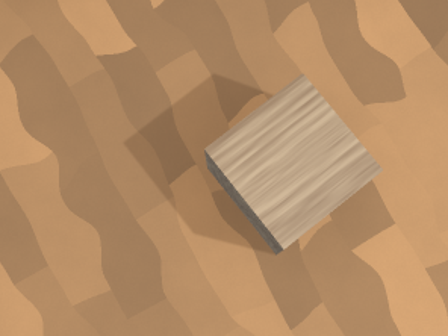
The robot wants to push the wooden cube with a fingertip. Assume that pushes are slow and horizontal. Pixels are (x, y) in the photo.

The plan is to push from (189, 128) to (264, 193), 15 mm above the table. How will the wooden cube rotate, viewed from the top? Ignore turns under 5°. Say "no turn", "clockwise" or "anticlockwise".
anticlockwise
